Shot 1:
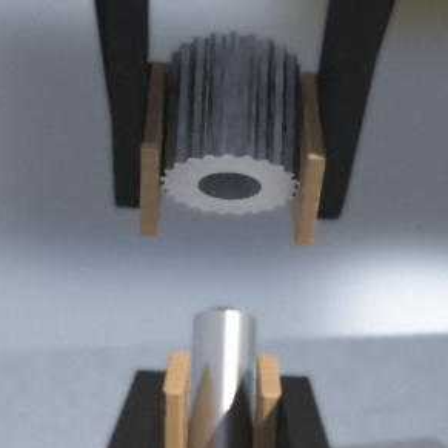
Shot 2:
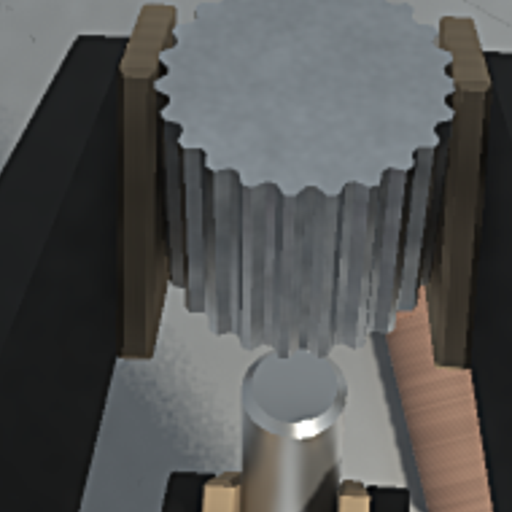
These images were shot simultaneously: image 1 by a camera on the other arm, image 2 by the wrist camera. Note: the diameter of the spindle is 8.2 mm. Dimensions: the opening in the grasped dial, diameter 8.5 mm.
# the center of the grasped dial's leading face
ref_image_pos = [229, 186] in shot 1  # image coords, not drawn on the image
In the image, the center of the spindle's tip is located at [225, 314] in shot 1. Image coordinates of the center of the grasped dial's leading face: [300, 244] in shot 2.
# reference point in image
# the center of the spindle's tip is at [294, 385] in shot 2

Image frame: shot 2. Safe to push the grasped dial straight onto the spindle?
Yes. It's lined up and straight, so slide it straight on.
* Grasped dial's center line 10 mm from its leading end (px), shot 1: [232, 118]
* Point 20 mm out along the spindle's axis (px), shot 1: [230, 171]
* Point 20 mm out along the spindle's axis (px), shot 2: [301, 225]
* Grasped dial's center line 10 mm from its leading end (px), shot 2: [304, 150]
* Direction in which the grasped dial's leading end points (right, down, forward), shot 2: [-0.06, 0.69, 0.73]
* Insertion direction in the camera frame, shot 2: [-0.06, 0.69, 0.72]
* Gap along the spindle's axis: 17.8 mm
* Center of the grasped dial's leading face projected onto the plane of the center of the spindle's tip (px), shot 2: [294, 384]
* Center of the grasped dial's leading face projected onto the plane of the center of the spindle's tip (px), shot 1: [224, 314]
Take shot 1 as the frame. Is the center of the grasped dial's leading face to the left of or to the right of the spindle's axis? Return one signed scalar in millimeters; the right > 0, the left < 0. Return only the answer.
0.0
